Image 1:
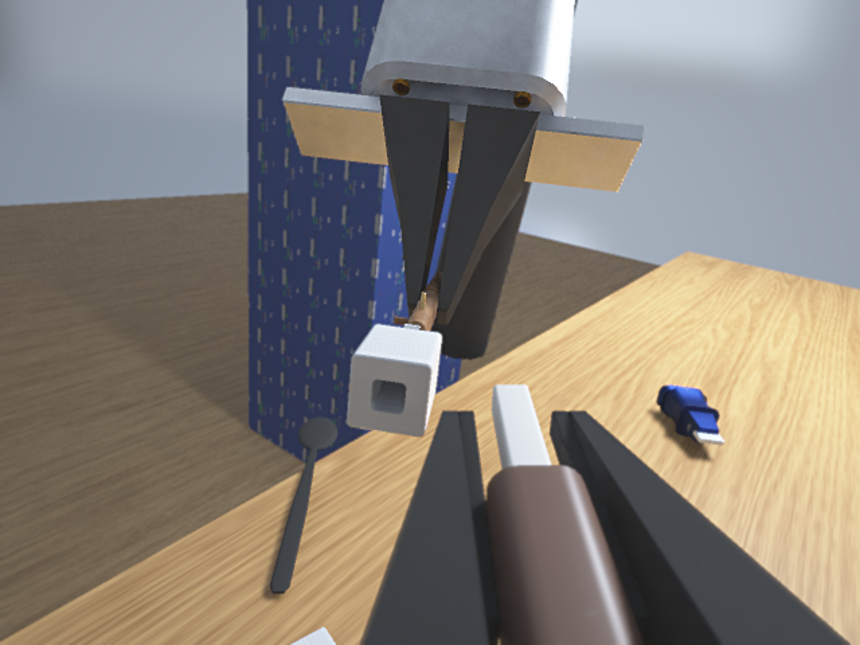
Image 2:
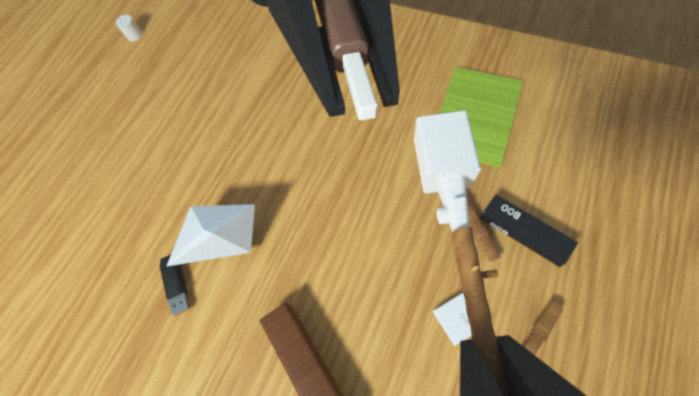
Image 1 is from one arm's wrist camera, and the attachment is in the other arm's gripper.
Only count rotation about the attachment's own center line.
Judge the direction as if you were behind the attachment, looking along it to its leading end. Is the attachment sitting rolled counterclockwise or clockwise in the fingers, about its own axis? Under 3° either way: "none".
none

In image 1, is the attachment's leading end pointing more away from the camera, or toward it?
Toward

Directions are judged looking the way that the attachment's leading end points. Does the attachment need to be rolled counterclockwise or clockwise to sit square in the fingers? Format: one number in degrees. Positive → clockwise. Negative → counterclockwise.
0
